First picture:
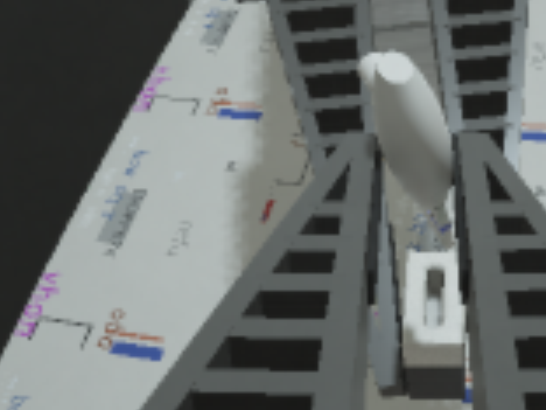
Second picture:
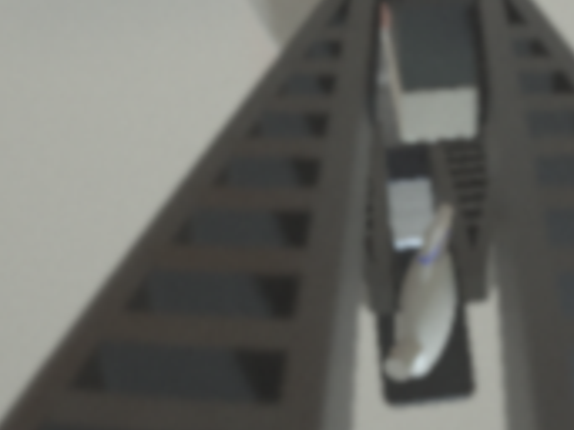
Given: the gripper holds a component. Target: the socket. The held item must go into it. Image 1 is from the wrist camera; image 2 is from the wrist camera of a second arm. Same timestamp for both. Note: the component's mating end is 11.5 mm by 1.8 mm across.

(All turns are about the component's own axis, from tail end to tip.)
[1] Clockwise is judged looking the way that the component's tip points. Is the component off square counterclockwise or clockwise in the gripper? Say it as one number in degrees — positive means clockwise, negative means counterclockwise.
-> -24
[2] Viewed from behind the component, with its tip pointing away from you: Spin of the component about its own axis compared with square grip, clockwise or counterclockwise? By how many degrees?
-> 24° counterclockwise
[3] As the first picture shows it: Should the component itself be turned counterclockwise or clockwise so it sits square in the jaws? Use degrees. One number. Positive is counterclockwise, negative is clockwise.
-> -24
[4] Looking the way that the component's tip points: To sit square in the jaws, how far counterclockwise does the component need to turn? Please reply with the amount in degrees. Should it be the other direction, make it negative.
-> -24
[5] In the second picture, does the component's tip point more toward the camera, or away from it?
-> Toward
